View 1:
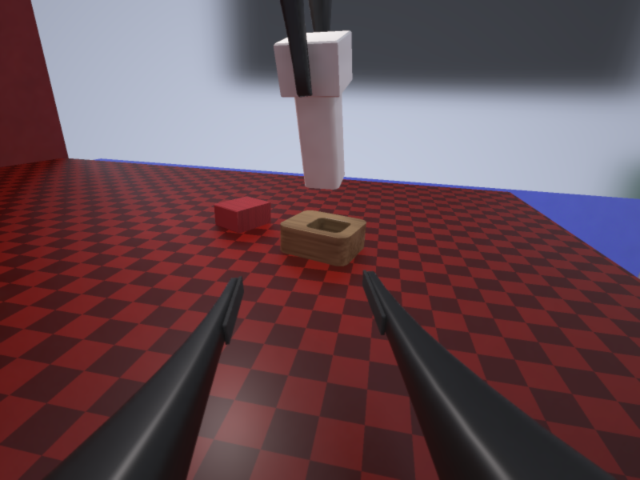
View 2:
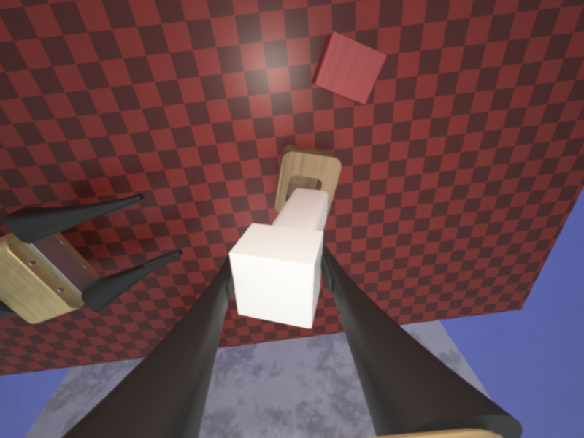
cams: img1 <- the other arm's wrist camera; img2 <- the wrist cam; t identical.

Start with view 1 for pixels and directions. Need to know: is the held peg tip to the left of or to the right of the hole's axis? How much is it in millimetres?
left, 5.3 mm
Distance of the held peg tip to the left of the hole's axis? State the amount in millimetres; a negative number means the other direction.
5.3
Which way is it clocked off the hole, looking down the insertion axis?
Counterclockwise
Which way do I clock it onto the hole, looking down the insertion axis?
Clockwise
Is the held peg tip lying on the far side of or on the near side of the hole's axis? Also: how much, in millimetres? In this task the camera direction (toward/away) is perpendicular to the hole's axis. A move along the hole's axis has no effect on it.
far side, 2.4 mm
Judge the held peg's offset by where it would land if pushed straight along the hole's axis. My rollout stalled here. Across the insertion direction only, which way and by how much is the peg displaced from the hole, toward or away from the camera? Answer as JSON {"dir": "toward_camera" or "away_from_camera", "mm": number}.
{"dir": "away_from_camera", "mm": 2.4}
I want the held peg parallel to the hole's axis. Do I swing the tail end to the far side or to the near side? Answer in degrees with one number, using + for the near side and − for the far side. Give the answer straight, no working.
-17
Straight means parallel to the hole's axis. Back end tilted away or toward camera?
toward
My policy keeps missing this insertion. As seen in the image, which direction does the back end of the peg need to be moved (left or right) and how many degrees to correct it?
Right, 6 degrees
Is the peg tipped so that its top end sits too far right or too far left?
left
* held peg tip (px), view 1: (325, 179)
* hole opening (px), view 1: (329, 224)
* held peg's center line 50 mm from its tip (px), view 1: (320, 121)
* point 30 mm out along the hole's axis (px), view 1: (330, 191)
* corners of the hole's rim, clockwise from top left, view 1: (304, 226), (320, 216), (352, 222), (338, 233)
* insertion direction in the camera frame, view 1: [-0.04, 0.93, 0.37]
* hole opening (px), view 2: (303, 192)
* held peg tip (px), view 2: (309, 205)
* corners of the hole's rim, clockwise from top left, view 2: (290, 174), (323, 179), (316, 209), (284, 205)
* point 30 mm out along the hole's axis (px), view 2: (307, 206)
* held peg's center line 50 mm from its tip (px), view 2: (296, 236)
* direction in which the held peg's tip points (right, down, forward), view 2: [0.24, -0.46, 0.85]
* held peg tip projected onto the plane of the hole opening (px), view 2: (304, 187)
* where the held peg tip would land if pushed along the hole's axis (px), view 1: (323, 223)
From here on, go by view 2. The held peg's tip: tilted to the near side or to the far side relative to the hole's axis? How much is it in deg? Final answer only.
far side, 7 deg
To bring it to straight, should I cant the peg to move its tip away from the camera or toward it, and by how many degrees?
Tip toward the camera, 7°
